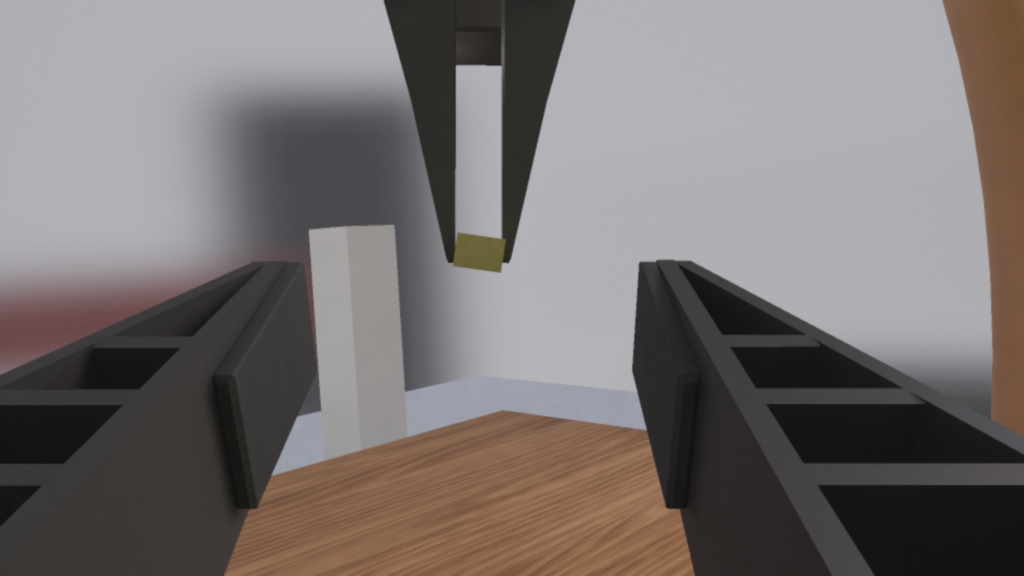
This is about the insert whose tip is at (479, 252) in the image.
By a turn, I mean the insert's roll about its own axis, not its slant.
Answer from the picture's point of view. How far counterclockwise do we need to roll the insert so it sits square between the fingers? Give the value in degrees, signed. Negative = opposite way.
7.8

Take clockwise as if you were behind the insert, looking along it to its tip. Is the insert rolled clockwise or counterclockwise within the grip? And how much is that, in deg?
7.8° counterclockwise

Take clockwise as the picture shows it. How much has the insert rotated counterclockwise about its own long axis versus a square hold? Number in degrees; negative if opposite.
-7.8
